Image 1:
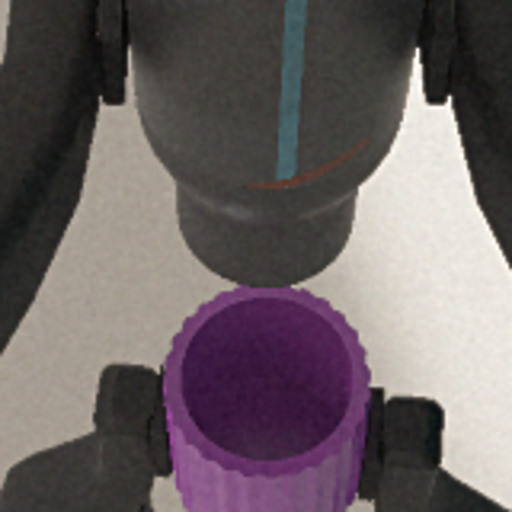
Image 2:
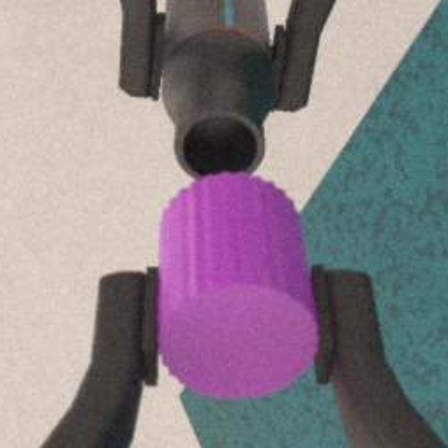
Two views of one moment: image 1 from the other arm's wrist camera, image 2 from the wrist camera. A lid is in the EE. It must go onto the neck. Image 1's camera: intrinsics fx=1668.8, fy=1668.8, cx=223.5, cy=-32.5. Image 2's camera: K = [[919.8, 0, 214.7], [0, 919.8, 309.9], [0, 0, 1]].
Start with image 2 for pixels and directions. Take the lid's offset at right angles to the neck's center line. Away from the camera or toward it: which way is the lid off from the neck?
toward

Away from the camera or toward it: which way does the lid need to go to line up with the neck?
away

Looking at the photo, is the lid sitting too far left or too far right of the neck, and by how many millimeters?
Too far right, 1.3 mm

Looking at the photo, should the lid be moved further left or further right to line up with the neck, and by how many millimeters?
Further left, 1.3 mm

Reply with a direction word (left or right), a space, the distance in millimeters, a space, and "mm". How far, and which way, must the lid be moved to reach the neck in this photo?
left 1.3 mm
